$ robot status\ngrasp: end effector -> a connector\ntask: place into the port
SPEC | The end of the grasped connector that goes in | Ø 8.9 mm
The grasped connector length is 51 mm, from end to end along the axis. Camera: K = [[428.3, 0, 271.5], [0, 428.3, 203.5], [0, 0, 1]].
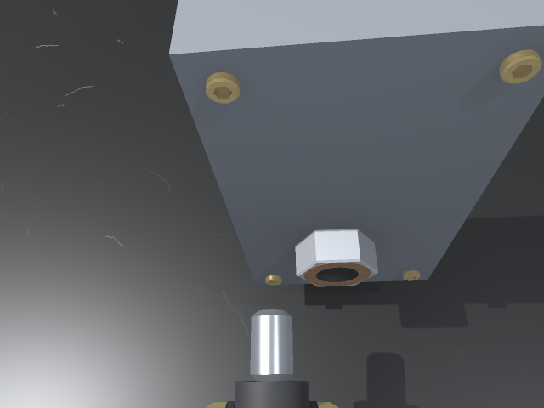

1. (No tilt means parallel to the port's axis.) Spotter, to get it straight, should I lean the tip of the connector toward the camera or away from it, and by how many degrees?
Away from the camera, 8°

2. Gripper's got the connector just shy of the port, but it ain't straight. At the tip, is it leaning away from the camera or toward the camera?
Toward

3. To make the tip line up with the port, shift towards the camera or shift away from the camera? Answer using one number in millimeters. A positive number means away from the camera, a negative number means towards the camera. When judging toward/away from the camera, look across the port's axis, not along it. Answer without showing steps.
-1.6
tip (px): (271, 311)
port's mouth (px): (337, 275)
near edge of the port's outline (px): (338, 267)
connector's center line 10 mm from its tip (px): (271, 360)
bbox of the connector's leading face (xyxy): [257, 309, 285, 313]
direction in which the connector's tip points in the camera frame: [0.00, -0.93, 0.37]
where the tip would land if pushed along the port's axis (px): (271, 279)
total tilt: 8°
